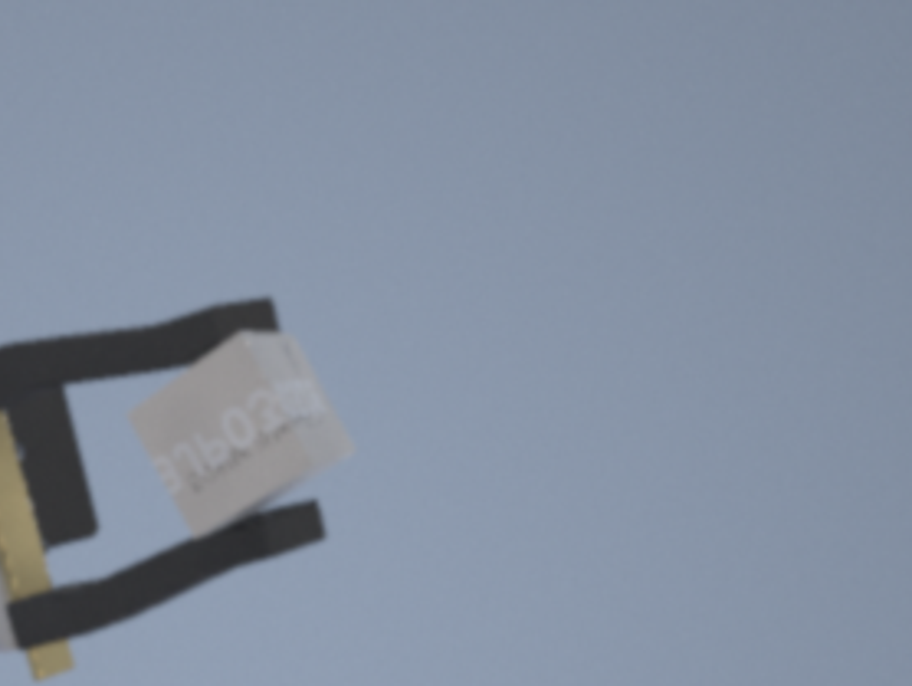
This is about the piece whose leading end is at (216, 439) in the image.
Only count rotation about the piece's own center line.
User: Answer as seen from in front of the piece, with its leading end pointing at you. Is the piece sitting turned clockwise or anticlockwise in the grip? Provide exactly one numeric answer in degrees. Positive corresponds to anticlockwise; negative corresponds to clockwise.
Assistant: 16.4

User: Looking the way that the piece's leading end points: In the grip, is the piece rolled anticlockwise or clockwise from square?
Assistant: Clockwise

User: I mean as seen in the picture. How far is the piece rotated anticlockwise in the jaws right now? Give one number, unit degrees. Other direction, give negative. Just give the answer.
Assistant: 16.4
